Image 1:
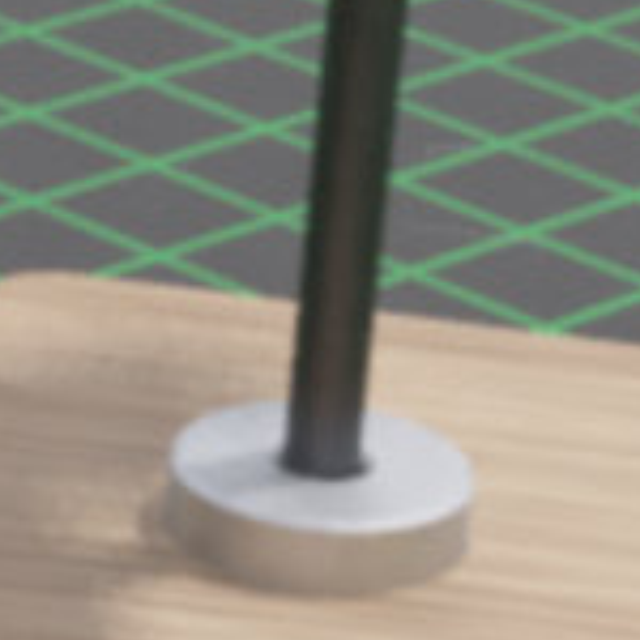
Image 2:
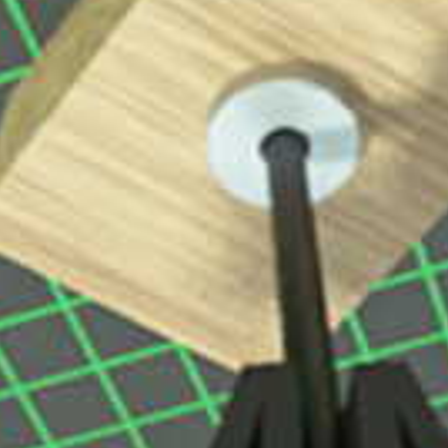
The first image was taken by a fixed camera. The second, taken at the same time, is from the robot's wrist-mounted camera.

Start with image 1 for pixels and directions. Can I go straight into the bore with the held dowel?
Yes. It's lined up and straight, so guide it straight in.
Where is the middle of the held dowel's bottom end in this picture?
(321, 455)
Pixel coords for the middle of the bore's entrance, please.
(322, 459)
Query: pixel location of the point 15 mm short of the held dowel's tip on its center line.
(345, 219)
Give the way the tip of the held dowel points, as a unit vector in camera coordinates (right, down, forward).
[-0.07, 0.91, 0.41]
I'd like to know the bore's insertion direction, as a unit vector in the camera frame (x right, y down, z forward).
[-0.07, 0.91, 0.40]
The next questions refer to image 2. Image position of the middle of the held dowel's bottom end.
(284, 150)
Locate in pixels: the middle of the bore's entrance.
(284, 148)
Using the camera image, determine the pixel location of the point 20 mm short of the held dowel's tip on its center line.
(297, 266)
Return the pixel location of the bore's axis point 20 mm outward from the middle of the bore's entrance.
(297, 263)
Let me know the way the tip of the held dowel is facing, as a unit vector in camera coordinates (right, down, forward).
[-0.05, -0.42, 0.91]
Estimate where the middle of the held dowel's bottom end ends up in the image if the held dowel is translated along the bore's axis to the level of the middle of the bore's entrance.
(284, 150)
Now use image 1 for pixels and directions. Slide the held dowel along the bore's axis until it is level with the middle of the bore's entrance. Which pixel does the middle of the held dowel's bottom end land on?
(321, 458)
